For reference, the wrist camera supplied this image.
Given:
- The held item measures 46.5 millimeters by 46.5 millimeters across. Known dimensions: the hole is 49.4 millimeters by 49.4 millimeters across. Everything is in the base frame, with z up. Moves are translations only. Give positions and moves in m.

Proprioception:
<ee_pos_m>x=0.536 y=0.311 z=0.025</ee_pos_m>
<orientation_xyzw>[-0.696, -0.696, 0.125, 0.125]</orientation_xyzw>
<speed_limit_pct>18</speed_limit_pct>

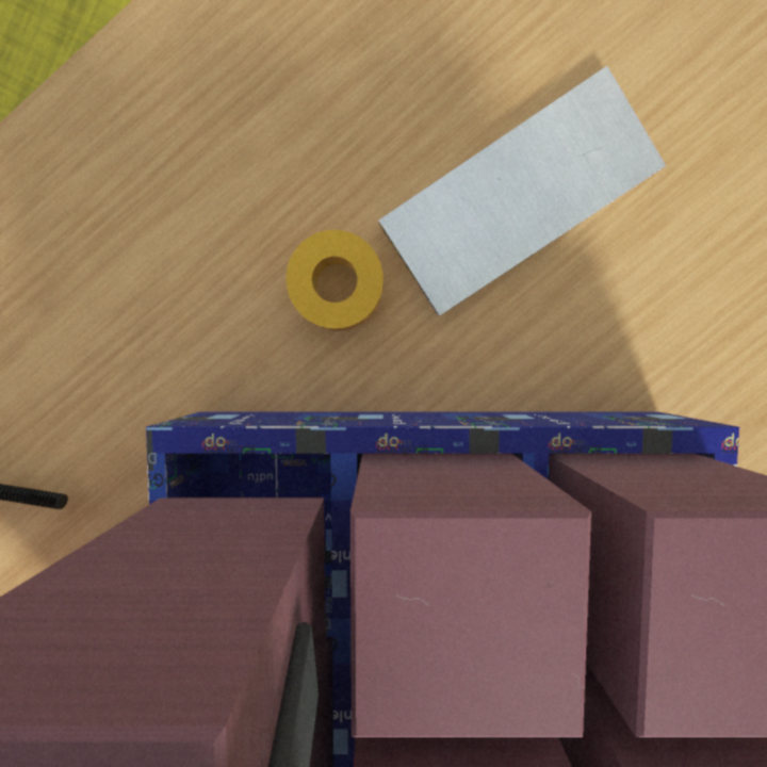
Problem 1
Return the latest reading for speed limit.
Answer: 18%
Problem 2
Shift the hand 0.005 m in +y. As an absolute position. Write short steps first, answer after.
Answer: Now at x=0.536 y=0.311 z=0.025
Move by x=0.000 y=0.005 z=0.000
x: 0.536 + 0.000 = 0.536
y: 0.311 + 0.005 = 0.316
z: 0.025 + 0.000 = 0.025
=> x=0.536 y=0.316 z=0.025
